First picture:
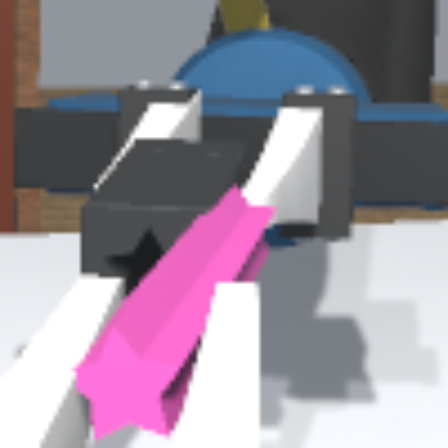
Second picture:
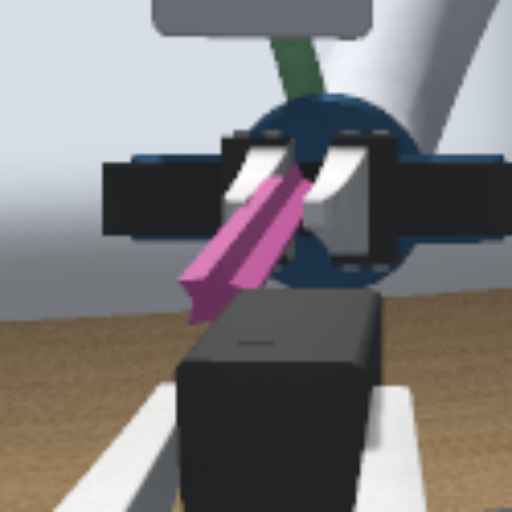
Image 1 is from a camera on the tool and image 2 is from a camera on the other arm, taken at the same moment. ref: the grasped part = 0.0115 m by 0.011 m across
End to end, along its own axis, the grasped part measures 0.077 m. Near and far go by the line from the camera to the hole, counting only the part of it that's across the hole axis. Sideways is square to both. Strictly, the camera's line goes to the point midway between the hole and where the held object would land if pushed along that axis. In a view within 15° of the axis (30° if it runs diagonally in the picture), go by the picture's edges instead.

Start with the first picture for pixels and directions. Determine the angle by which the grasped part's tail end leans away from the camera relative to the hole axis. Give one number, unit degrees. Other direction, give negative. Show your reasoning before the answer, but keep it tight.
If it were straight, the grasped part would be seen about 18° from end-on
It's seen about 14° from end-on
Its tail end leans 18 - 14 = 4° toward the camera, so its leading end points away from the camera
=> -4
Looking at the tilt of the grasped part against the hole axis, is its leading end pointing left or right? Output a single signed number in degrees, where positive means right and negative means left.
4
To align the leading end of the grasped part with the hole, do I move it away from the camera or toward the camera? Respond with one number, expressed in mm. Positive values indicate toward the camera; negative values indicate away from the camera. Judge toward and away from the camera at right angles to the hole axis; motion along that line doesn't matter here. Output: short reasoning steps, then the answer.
The first picture: leading end at [240, 224], hole at [149, 276]
The second picture: leading end at [214, 298], hole at [310, 361]
Let g be the gap along the axis, d the offset away from the first picture's camera, and s the offset to the right in the first picture
s ≈ 9.1 mm
In the first picture it looks -12.9 mm out along the axis: 0.37 g + 0.93 d - 0.06 s = -12.9
In the second picture it looks 3.3 mm out along the axis: 0.27 g - 0.68 d - 0.68 s = 3.3
Solving: g = 0.8 mm, d = -13.6 mm
=> -13.6
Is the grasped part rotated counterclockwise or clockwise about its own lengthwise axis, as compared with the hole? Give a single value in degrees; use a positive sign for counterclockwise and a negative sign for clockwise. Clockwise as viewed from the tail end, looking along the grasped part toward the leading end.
8
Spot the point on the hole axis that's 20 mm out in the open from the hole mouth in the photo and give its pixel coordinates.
[124, 323]
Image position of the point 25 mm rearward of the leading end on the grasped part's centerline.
[213, 262]
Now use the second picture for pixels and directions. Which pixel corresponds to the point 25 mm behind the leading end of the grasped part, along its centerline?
[246, 254]
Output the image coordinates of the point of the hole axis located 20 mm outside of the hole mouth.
[322, 331]
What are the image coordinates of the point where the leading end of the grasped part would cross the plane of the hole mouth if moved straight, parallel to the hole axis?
[214, 299]
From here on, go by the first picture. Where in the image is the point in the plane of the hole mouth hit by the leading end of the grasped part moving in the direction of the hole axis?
[240, 222]
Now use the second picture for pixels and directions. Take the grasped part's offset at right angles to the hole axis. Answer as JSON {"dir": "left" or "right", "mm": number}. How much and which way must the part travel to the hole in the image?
{"dir": "right", "mm": 13.7}
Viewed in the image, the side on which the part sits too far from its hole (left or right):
Left
